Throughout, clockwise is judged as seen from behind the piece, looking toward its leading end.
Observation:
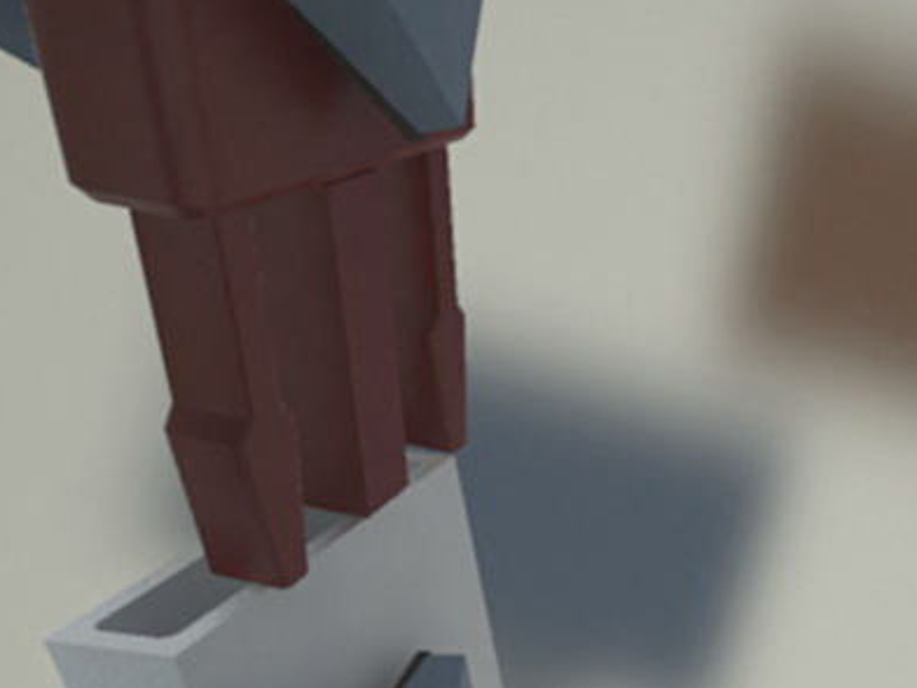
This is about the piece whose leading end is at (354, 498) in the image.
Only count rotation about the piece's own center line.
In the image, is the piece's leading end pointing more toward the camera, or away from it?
Away
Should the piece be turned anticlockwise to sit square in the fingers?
No
